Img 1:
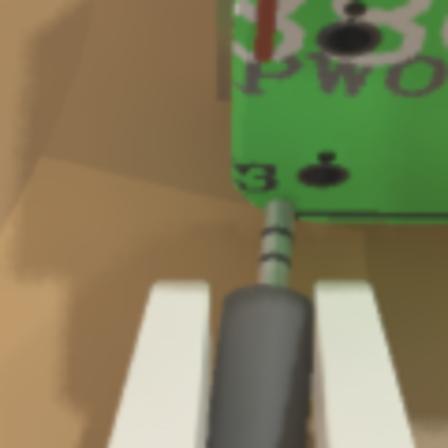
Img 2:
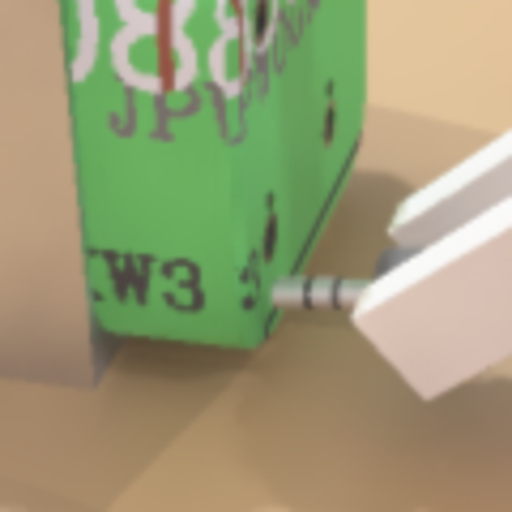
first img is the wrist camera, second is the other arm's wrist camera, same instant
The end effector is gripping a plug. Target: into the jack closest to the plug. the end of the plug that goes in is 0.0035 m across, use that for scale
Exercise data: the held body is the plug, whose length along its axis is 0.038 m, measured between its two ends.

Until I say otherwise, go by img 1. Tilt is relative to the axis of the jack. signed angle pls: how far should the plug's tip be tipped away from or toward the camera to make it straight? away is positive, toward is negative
-11°
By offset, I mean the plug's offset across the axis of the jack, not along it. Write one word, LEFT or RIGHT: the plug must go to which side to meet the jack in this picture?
RIGHT
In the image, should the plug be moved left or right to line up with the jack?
Right
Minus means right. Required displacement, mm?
-4.8 mm
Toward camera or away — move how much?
4.1 mm toward the camera.
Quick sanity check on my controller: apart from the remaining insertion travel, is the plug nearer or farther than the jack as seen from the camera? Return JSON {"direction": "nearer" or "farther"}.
{"direction": "farther"}
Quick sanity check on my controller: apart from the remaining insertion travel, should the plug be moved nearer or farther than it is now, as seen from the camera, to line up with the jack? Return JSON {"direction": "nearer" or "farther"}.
{"direction": "nearer"}
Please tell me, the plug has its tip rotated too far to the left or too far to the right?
Too far to the right.
